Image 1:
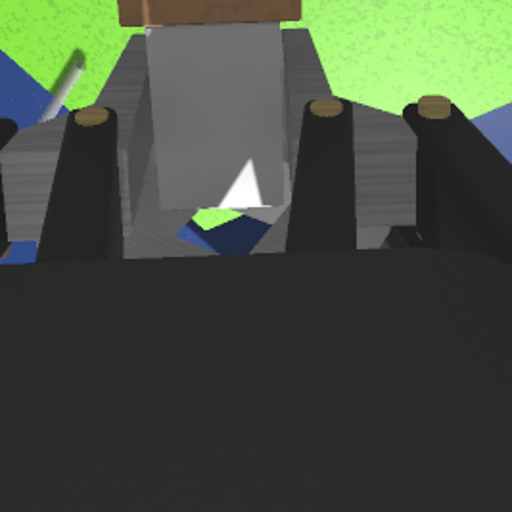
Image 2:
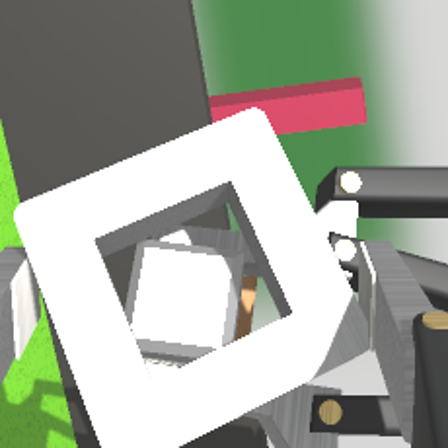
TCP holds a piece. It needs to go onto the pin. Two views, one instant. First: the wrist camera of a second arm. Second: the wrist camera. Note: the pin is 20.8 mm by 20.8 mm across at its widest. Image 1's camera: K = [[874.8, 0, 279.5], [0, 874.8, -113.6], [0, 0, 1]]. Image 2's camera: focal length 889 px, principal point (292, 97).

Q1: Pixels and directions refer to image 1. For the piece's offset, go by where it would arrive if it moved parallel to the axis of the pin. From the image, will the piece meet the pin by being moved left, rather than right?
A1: No
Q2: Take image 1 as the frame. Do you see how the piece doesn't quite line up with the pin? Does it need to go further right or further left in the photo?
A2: It needs to go further right.
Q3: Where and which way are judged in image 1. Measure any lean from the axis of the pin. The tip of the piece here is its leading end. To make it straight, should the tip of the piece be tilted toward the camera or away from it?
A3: The tip should be tilted 2° toward the camera.
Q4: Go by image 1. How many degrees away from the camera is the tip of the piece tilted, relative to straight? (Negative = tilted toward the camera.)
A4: 2°
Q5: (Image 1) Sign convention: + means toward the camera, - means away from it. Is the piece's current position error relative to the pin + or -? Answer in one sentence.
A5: The error is +.
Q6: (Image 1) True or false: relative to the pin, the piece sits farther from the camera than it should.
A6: False
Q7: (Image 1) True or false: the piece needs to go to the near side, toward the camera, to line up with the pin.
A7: False
